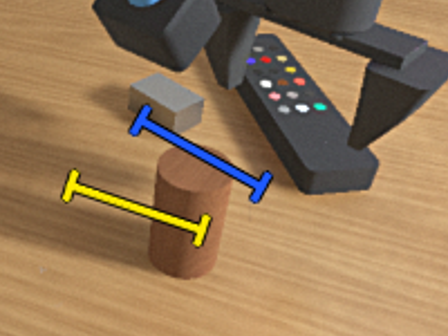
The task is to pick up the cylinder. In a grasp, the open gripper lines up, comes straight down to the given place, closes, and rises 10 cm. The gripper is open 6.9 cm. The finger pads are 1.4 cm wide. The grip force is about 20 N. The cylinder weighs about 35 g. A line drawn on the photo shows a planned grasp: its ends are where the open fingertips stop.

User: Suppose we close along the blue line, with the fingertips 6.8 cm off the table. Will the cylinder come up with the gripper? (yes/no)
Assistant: no
